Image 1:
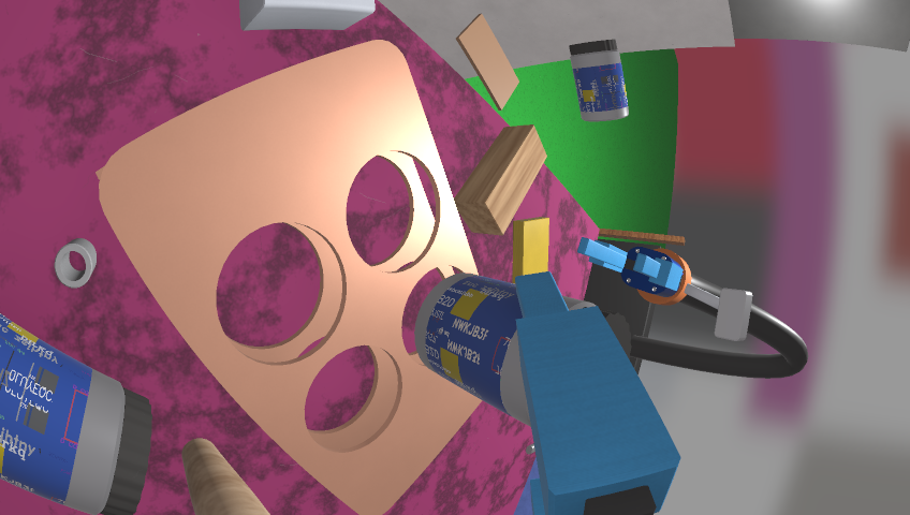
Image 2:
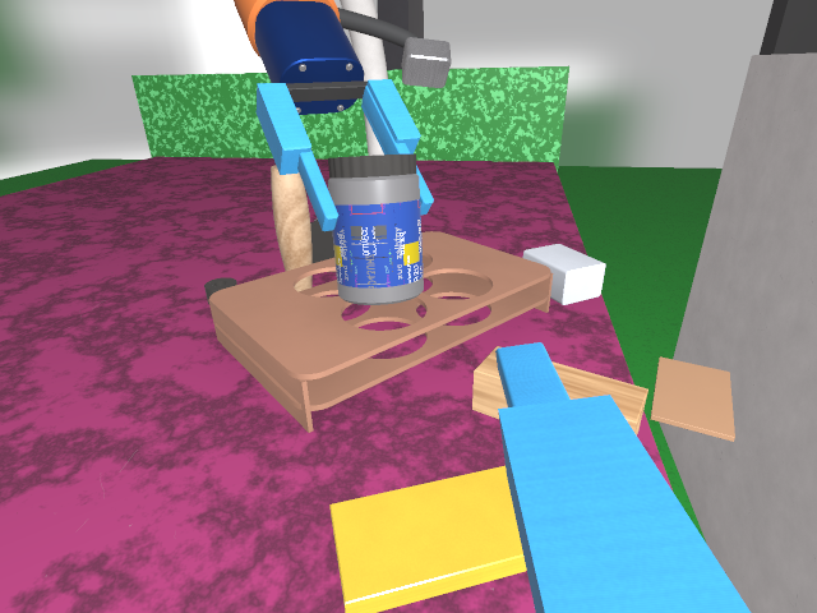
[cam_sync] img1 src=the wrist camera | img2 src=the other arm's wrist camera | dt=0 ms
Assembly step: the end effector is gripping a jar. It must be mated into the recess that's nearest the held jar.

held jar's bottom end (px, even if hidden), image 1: (456, 324)
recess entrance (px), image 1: (441, 317)
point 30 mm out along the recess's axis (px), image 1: (482, 329)
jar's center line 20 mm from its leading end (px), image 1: (481, 334)
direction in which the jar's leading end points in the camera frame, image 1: [-0.61, -0.12, 0.78]
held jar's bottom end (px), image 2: (381, 293)
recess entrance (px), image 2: (383, 309)
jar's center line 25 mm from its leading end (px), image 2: (379, 257)
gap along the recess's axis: 12.2 mm
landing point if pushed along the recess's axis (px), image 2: (382, 309)
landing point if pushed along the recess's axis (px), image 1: (440, 319)
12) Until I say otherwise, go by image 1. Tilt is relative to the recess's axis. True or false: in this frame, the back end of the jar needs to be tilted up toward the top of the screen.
True
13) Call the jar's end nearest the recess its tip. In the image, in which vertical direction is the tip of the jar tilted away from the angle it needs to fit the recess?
Up
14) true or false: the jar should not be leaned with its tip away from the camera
true
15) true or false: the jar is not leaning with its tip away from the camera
false
